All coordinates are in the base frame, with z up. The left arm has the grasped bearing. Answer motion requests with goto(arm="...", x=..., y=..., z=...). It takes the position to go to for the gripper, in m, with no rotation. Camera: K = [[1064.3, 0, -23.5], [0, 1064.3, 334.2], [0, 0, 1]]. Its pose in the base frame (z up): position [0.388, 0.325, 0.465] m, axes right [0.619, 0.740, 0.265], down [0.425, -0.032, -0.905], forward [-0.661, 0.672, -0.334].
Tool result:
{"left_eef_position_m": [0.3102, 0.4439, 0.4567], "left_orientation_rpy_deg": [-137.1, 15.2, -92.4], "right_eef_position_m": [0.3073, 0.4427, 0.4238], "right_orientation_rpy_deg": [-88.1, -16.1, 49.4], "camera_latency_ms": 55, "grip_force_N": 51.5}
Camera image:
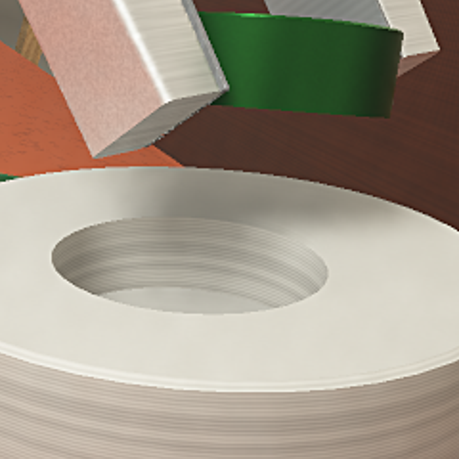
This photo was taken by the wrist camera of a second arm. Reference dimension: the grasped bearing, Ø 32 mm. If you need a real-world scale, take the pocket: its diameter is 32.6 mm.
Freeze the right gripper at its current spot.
goto(arm="right", x=0.3073, y=0.4427, z=0.4238)
